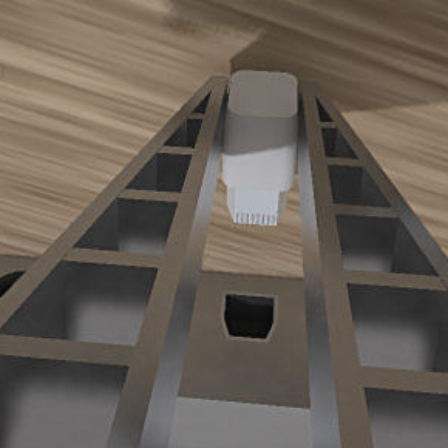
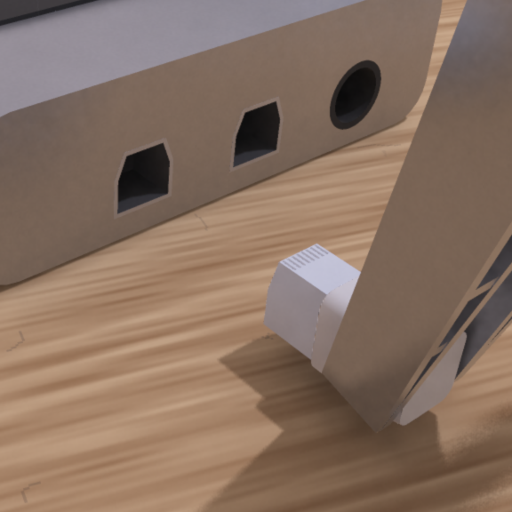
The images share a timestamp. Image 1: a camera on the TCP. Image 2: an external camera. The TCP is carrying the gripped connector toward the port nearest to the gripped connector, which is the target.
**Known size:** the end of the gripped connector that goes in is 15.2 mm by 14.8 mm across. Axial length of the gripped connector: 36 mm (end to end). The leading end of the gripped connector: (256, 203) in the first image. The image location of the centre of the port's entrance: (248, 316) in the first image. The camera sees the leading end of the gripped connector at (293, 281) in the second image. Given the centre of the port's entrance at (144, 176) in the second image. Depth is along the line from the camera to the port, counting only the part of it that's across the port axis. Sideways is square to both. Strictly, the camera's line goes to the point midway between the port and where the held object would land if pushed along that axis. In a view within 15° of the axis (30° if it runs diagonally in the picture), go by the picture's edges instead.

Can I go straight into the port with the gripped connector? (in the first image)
Yes. It's lined up and straight, so push it straight in.
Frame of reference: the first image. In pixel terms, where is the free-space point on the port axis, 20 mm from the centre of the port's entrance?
(251, 275)
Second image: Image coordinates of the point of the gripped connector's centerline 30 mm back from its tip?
(408, 361)
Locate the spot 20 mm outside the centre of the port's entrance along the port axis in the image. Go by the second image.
(199, 215)
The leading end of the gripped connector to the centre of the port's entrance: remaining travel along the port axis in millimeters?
49.4 mm
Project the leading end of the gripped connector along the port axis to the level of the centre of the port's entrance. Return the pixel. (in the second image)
(144, 177)
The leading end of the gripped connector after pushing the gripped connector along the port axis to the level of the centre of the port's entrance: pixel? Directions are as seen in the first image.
(248, 316)
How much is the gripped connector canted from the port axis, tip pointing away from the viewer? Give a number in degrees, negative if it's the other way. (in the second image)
0.0
